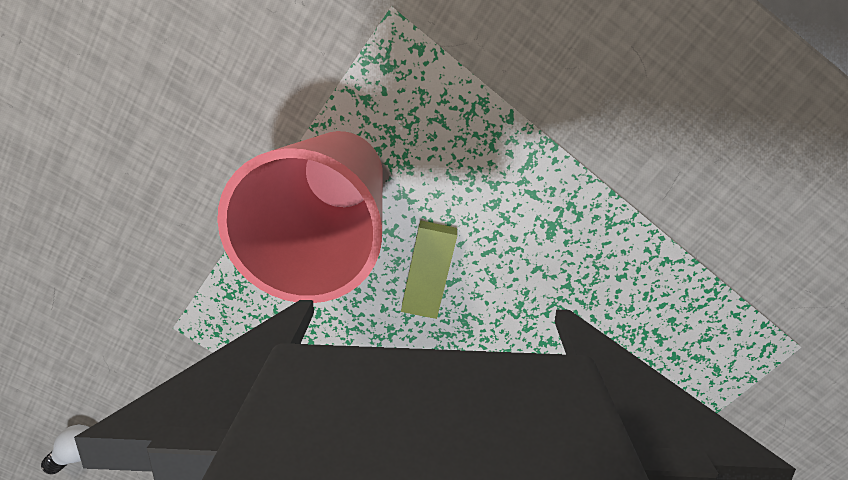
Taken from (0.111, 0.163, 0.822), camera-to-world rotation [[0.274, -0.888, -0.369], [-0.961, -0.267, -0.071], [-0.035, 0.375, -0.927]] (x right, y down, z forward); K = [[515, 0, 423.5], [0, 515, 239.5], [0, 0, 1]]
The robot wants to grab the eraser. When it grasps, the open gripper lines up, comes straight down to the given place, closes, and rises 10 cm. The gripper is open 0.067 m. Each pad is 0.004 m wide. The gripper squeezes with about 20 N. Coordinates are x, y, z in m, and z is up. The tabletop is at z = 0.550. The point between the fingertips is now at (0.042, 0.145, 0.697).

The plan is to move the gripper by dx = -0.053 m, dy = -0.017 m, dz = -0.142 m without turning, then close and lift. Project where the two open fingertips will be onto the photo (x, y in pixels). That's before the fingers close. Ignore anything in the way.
(382, 269) and (499, 274)

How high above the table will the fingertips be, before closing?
0.005 m

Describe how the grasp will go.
It's held firmly, and lifts cleanly.

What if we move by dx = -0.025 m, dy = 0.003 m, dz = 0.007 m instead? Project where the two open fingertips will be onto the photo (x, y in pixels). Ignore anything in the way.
(279, 388) and (516, 398)

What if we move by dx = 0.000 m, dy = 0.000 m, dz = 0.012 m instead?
(302, 329) and (565, 340)

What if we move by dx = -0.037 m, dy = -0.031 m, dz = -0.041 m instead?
(397, 355) and (574, 362)

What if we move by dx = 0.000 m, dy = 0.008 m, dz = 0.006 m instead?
(279, 308) and (530, 317)

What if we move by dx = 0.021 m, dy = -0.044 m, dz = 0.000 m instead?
(489, 282) and (741, 291)

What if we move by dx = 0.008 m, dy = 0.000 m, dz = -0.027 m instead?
(338, 242) and (548, 249)

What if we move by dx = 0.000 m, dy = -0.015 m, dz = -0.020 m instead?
(374, 287) and (587, 295)

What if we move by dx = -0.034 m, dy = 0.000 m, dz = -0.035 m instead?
(318, 336) and (501, 343)
